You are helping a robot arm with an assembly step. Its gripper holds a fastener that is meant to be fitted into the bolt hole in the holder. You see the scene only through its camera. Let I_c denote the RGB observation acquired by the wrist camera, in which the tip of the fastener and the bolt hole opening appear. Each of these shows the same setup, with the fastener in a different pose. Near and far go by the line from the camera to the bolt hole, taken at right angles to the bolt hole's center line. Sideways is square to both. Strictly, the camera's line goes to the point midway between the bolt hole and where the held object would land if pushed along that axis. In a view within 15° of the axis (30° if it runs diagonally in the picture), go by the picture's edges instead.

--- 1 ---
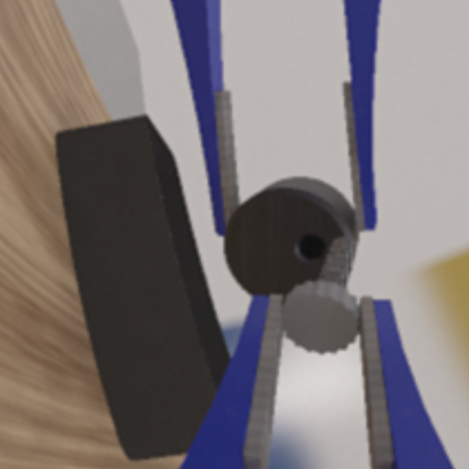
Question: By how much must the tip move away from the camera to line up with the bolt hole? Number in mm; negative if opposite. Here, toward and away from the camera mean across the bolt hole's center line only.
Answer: +6
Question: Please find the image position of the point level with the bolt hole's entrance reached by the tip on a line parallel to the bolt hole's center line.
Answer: [347, 237]

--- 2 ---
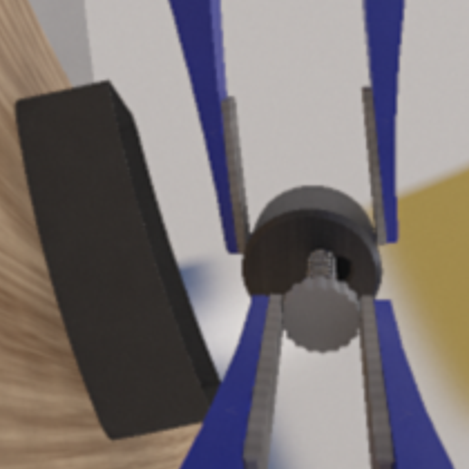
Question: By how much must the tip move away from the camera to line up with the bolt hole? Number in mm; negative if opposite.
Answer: +3
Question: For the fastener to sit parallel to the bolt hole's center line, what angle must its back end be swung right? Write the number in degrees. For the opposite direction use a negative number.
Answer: -0.4
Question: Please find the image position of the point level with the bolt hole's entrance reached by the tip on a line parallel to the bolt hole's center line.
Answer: [321, 258]

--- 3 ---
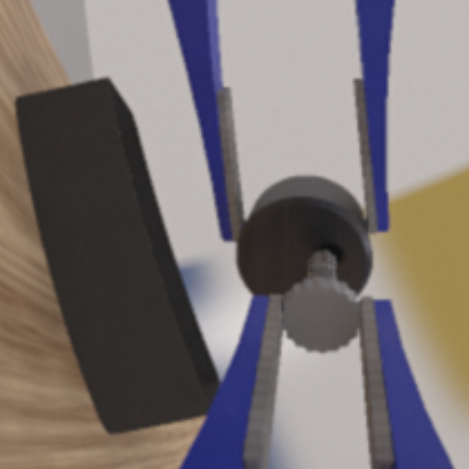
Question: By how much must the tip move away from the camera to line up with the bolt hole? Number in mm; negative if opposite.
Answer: +1
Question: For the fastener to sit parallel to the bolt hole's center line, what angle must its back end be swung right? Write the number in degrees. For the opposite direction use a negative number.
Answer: 0.0
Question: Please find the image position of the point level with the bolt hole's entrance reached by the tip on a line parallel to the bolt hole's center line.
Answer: [322, 253]

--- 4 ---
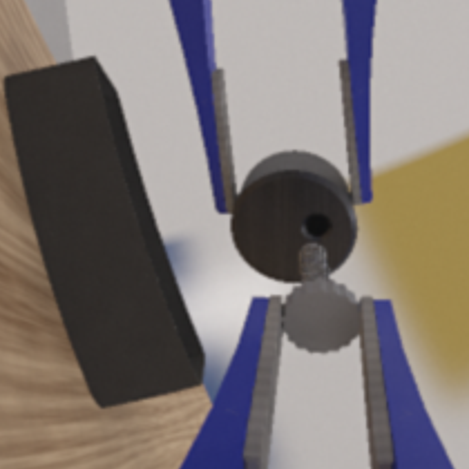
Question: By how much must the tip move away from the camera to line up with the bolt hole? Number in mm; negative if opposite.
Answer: 0
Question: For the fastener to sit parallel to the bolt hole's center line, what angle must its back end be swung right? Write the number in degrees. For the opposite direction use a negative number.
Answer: -2.2
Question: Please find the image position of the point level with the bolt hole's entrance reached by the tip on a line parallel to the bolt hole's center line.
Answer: [311, 227]

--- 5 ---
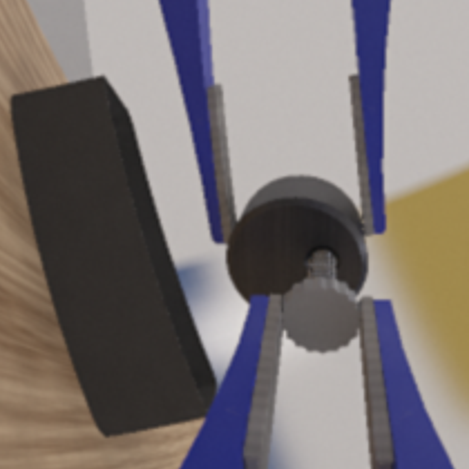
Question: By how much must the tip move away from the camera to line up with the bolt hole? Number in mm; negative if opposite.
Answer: 0
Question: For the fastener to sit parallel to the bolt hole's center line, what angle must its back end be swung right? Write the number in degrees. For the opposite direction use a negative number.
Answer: 0.0
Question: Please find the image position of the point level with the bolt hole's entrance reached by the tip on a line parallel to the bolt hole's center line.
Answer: [322, 261]

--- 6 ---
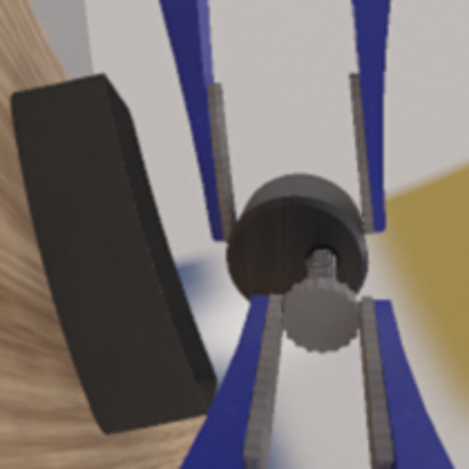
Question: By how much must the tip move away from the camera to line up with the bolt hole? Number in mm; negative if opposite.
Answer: 0
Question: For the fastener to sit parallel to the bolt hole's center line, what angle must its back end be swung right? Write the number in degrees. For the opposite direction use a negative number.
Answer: 0.0
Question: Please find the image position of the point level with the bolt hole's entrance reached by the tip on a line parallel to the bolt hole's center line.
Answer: [322, 259]

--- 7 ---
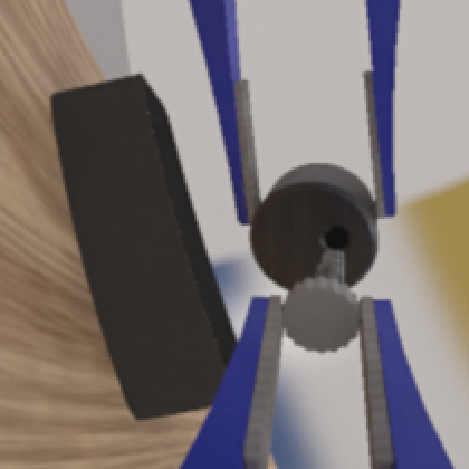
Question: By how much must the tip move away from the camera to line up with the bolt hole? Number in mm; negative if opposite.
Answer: 0
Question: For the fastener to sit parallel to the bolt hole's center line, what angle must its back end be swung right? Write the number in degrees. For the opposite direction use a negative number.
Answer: +1.1
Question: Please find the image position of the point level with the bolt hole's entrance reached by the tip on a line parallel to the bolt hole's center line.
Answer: [336, 239]

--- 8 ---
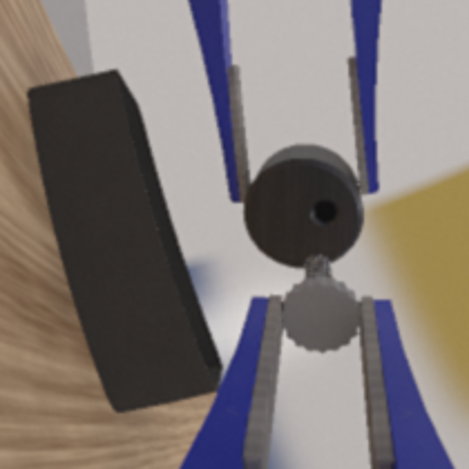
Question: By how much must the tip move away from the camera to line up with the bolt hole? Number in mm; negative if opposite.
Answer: -5
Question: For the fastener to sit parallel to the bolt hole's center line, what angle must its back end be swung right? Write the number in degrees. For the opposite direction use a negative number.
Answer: -2.1
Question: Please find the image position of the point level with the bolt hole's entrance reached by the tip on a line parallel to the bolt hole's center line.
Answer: [319, 231]
